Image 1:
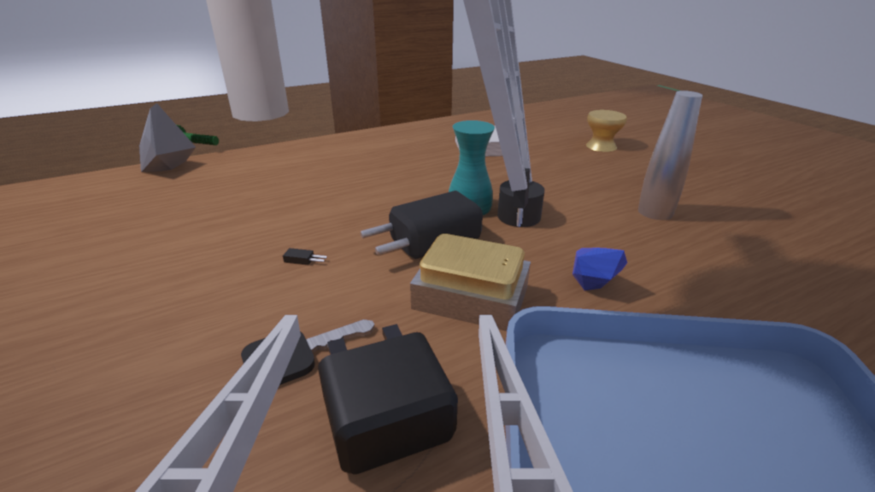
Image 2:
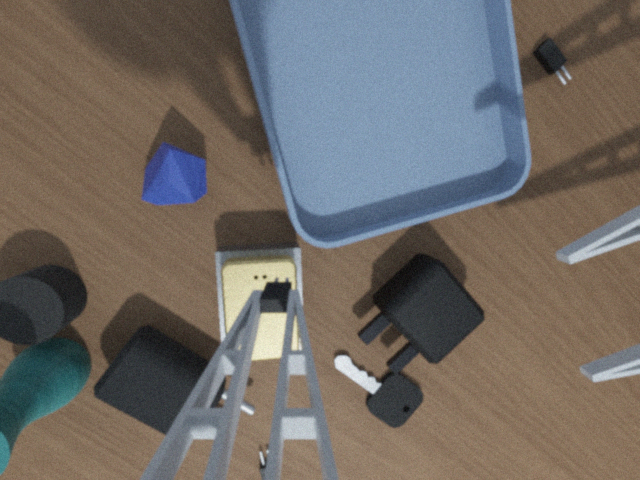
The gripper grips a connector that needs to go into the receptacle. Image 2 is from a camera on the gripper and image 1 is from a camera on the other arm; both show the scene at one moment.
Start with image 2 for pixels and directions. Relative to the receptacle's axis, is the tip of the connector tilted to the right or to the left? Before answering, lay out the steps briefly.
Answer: Tip at (282, 278)
20 mm back along its center line: (275, 302)
If it were straight, that would be at (285, 297)
The difference has a component of 10.9 px to the left
At about 3.51 px/mm, that's 10.9 / 3.51 = 3.1 mm
Its rear end leans asin(3.1 / 20) = 9° that way, so its tip points to the right
Final answer: right
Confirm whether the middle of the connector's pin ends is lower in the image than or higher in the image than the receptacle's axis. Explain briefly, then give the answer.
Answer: Tip at (282, 278), receptacle at (260, 277)
Gap along the axis ≈ 24.4 mm
Pushed straight in, it lands at (278, 262)
Its miss has a component of 13.8 px toward the top of the picture
Scale that way ≈ 2.4 px/mm
Offset = 13.8 / 2.4 = 5.8 mm
Final answer: higher
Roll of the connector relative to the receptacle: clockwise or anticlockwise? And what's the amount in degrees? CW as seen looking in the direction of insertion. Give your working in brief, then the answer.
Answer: Across its tip, its midline runs from (275, 278) to (289, 278)
Matched to the receptacle, that would run from (275, 279) to (289, 278)
So it's rolled about 1° clockwise
Final answer: clockwise, 1°
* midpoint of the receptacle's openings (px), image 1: (505, 261)
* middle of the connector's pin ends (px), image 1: (519, 224)
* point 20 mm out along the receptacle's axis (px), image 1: (508, 223)
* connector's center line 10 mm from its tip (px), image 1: (520, 200)
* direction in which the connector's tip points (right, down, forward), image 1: [0.00, 0.92, 0.39]
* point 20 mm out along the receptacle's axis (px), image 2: (260, 292)
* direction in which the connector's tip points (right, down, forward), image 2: [0.00, -0.24, 0.97]
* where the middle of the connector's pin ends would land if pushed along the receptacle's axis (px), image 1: (513, 273)
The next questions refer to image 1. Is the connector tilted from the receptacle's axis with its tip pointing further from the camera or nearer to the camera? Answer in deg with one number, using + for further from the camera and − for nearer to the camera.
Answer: -10
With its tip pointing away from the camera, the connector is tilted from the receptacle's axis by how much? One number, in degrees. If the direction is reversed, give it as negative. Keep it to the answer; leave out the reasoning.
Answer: -10
